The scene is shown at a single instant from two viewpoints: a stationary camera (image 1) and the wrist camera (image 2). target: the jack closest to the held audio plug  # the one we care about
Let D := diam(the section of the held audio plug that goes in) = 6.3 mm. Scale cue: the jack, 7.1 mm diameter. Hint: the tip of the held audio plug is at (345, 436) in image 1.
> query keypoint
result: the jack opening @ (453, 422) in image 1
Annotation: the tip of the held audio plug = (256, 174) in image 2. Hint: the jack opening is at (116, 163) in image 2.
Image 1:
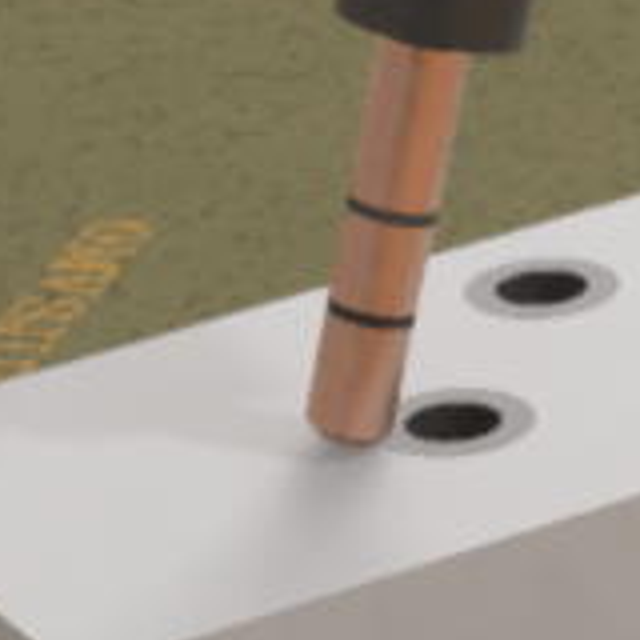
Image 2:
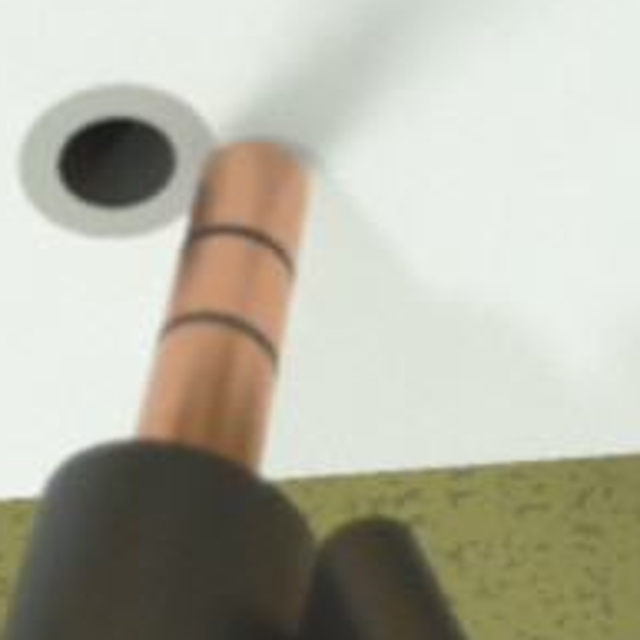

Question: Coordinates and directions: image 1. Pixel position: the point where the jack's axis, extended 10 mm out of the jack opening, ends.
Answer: (443, 292)
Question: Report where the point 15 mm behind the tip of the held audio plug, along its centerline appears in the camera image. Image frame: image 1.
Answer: (386, 233)
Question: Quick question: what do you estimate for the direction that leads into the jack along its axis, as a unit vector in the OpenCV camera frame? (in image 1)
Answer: [0.08, 0.89, 0.44]
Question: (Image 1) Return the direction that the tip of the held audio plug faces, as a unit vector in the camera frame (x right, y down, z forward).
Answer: [-0.19, 0.93, 0.32]
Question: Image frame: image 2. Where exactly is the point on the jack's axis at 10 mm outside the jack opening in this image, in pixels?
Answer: (138, 270)
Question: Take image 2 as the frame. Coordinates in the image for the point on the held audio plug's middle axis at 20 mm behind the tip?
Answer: (206, 401)
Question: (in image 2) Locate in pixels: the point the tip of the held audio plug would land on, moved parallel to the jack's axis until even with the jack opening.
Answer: (253, 166)
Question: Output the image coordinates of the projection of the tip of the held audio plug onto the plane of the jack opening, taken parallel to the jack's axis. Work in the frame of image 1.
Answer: (346, 446)
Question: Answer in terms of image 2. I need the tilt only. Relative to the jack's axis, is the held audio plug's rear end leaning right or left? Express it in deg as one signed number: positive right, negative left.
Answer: -17
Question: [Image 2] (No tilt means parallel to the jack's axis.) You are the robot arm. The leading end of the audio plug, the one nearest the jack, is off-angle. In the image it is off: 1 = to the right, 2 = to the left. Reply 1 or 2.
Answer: 1
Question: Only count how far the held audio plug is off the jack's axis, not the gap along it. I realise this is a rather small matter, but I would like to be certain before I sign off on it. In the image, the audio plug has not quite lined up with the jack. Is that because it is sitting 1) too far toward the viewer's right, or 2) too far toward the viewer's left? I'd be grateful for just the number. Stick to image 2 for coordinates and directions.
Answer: 1
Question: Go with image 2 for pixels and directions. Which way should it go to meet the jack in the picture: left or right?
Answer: Left
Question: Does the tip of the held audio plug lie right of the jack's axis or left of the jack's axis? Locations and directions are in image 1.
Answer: Left
